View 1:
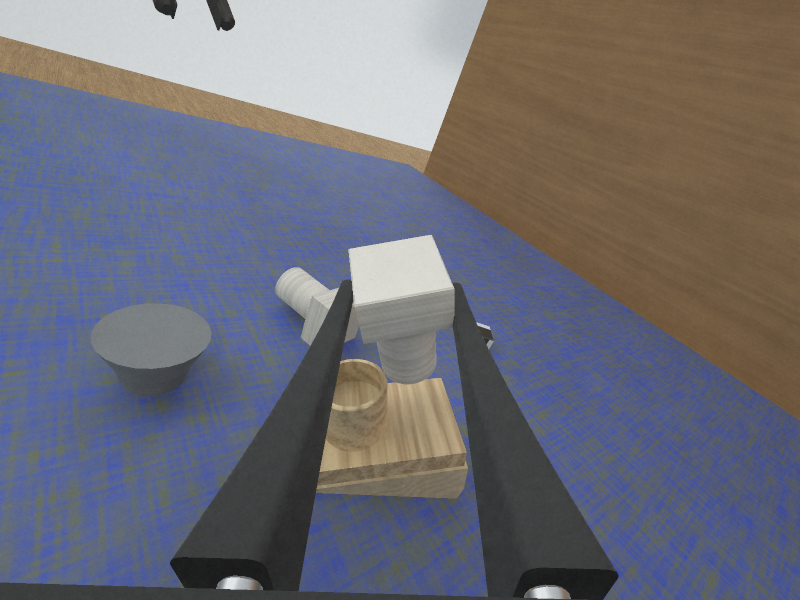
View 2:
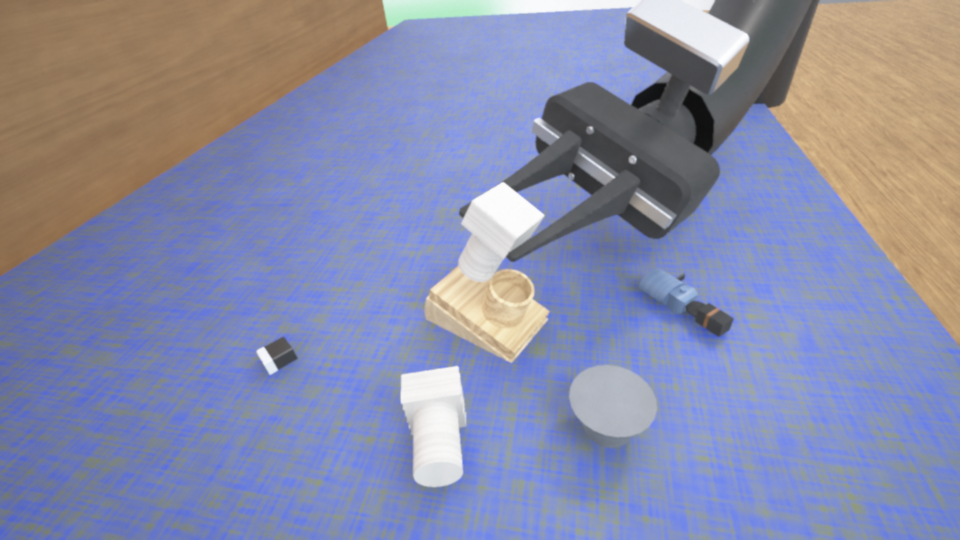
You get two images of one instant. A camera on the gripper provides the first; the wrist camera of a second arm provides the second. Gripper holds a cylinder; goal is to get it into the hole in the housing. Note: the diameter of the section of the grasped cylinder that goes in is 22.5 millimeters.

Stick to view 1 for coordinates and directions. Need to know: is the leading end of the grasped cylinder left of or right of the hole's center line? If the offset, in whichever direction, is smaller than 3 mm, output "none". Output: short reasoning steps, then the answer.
Tip at x=408, y=361, hole at x=352, y=382
Gap along the axis ≈ 3.1 mm
Pushed straight in, it lands at x=408, y=366
Its miss has a component of 56.7 px right
Scale that way ≈ 2.49 px/mm
Offset = 56.7 / 2.49 = 22.8 mm
=> right
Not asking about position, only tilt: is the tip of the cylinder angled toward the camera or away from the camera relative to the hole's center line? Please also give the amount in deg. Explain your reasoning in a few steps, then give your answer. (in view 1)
If it were straight, the cylinder would be seen about 47° from end-on
It's seen about 38° from end-on
Its tail end leans 47 - 38 = 9° toward the camera, so its tip points away from the camera
=> away, 9°
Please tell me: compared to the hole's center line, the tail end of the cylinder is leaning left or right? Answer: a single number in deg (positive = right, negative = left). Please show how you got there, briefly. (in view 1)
Tip at x=408, y=361
30 mm back along its center line: x=402, y=308
If it were straight, that would be at x=411, y=299
The difference has a component of 10.2 px left
At about 2.78 px/mm, that's 10.2 / 2.78 = 3.7 mm
Its tail end leans asin(3.7 / 30) = 7° that way, so its tip points right
=> -7
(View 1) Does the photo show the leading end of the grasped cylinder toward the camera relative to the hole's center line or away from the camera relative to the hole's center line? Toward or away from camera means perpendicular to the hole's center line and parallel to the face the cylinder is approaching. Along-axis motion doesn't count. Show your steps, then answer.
View 1: tip at x=408, y=361, hole at x=352, y=382
View 2: tip at x=476, y=266, hole at x=511, y=286
Let g be the gap along the axis, d the offset away from view 1's camera, and s the offset to the right in view 1
s ≈ 22.7 mm
In view 1 it looks 6.3 mm out along the axis: 0.7 g + 0.71 d - 0.08 s = 6.3
In view 2 it looks 3.5 mm out along the axis: 0.65 g - 0.69 d + 0.32 s = 3.5
Solving: g = 3.1 mm, d = 8.4 mm
=> away
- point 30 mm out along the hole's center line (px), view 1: x=347, y=321
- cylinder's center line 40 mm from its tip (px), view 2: x=502, y=220
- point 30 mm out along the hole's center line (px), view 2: x=524, y=253
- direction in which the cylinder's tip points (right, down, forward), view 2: [-0.37, 0.62, 0.69]
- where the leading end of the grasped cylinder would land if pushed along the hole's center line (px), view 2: x=475, y=270
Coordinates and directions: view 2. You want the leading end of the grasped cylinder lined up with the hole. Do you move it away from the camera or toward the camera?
toward
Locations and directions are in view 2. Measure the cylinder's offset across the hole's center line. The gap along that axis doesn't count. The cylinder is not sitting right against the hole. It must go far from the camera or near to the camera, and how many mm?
Near to the camera, by 3.7 mm.
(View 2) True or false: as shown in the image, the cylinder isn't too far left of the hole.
False
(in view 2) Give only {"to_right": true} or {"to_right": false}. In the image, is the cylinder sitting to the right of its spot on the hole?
{"to_right": false}
